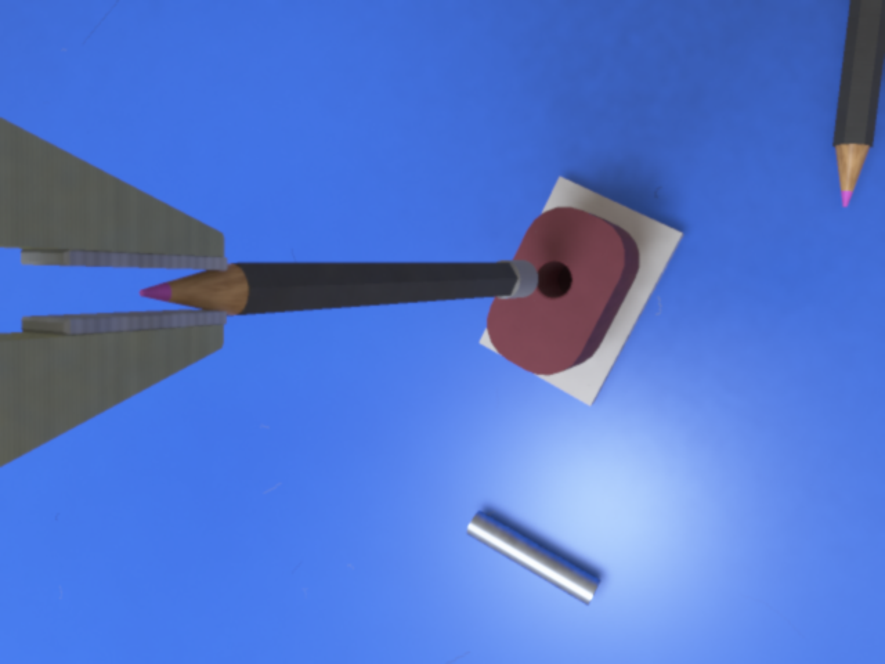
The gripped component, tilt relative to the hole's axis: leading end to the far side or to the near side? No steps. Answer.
Near side
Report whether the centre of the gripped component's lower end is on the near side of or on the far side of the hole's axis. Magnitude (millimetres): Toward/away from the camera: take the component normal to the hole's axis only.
3.7 mm to the far side
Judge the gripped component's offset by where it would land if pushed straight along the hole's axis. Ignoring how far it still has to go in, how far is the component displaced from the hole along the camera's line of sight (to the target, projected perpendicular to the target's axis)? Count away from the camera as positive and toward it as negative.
+3.7 mm
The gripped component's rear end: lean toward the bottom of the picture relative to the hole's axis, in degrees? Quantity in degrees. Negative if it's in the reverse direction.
2
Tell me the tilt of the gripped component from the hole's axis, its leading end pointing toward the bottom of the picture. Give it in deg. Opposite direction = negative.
-2
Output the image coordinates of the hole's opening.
[553, 279]
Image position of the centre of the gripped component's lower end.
[523, 278]
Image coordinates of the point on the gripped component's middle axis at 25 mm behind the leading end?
[473, 280]
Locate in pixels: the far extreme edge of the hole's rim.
[535, 279]
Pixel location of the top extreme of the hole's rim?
[554, 260]
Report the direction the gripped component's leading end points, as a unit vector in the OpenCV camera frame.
[0.58, -0.07, 0.81]
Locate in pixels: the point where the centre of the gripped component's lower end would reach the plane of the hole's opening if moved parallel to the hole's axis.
[541, 279]
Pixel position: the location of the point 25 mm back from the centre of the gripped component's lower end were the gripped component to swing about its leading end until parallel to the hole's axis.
[492, 277]
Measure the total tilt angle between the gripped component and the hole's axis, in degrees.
12
